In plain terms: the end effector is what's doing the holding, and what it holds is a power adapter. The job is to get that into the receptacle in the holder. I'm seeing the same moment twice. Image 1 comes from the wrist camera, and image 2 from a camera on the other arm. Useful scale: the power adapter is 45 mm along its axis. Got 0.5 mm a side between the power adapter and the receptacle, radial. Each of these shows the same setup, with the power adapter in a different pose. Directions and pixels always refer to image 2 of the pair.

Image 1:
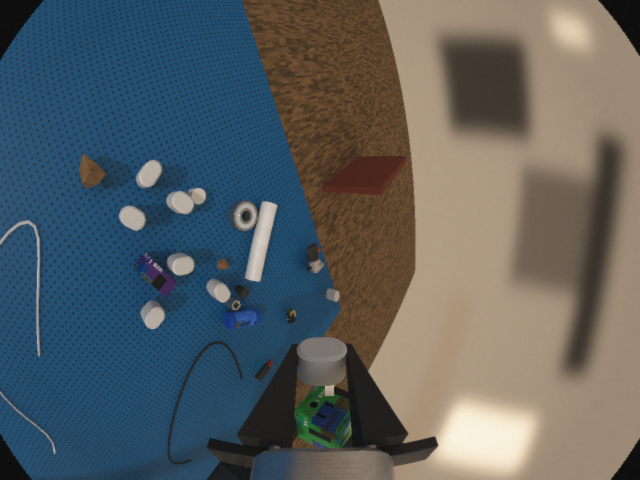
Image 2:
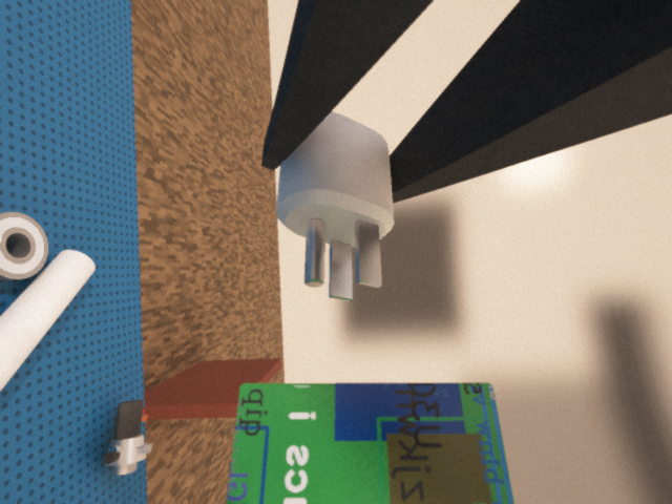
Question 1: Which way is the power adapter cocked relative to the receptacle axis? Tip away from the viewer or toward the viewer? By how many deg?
2° away
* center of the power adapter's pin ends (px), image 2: (336,289)
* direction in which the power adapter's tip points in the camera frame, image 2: [0.00, 0.91, -0.41]

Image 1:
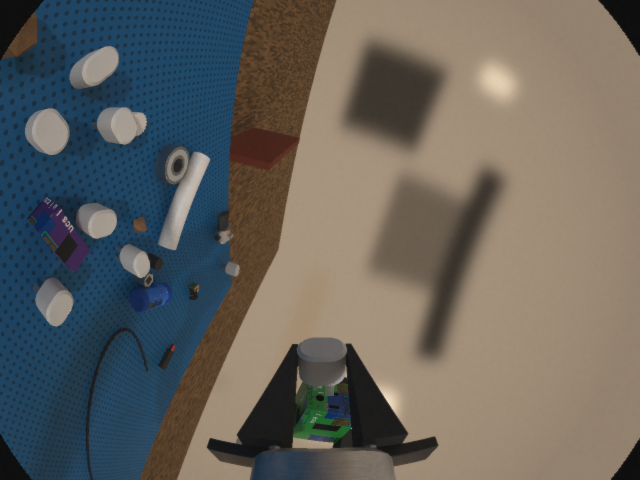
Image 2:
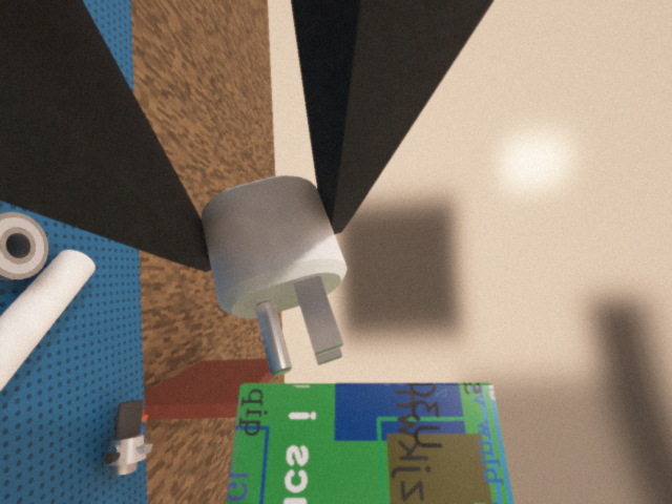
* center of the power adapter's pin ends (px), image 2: (308,364)
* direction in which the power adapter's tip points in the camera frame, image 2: [0.33, 0.85, -0.41]
